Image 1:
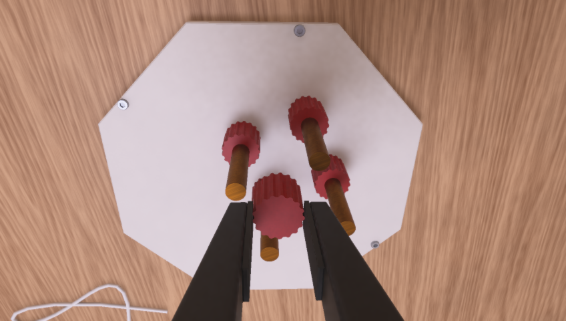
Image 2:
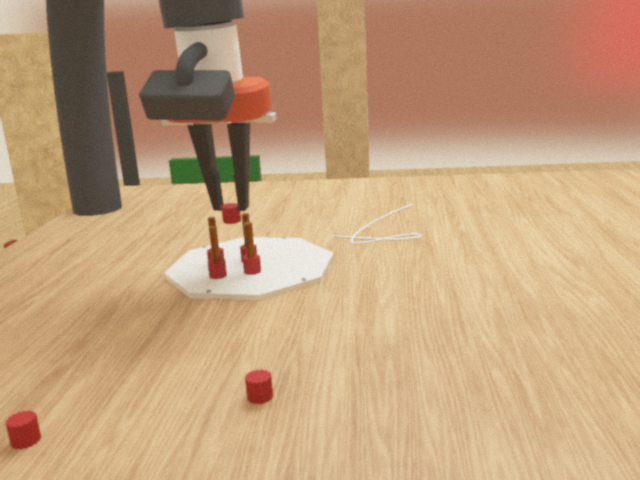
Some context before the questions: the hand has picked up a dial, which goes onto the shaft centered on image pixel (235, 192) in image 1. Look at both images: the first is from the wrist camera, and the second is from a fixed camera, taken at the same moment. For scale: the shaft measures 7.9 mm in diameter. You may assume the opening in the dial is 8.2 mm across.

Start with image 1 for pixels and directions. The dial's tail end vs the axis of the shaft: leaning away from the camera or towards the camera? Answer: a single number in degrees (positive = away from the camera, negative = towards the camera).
-2
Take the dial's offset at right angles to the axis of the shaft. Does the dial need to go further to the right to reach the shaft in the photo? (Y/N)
N
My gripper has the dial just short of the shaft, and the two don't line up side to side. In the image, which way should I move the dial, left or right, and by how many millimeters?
Left, 15.7 mm
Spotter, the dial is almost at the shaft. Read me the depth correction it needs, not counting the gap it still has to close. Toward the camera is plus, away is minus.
-1.2 mm
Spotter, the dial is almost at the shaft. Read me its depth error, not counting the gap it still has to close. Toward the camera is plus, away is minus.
+1.2 mm
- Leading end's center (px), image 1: (277, 193)
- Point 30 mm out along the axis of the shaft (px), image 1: (228, 245)
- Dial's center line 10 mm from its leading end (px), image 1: (278, 208)
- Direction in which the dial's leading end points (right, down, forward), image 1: [-0.04, -0.43, 0.90]
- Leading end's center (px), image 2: (232, 221)
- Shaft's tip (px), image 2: (248, 223)
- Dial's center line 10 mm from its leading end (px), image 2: (231, 211)
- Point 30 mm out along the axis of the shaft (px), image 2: (245, 192)
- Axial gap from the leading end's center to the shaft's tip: 1.8 mm
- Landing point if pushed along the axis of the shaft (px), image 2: (232, 223)
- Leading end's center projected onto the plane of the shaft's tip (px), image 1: (277, 190)
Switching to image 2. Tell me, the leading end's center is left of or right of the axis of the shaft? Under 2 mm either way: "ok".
Left
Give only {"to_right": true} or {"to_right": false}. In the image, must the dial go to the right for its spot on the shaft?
{"to_right": true}
